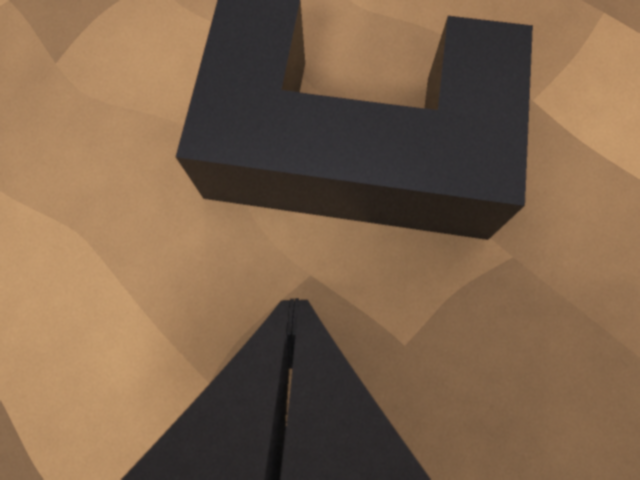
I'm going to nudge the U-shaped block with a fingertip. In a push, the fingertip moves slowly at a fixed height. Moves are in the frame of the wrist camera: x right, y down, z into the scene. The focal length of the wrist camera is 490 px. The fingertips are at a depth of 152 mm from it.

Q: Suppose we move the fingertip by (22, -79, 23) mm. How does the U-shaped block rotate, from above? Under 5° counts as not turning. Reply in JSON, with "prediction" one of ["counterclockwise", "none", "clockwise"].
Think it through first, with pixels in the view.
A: The push goes from (295, 314) to (359, 84).
In the view, it goes mostly up.
The center of mass is at (355, 130). Projected to the push's height, it's at (354, 141).
The push's line passes left of the center of mass.
Pushing up, left of the center of mass, turns it clockwise.
Answer: {"prediction": "clockwise"}

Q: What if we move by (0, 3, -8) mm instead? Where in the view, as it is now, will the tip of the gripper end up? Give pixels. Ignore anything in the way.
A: (294, 328)
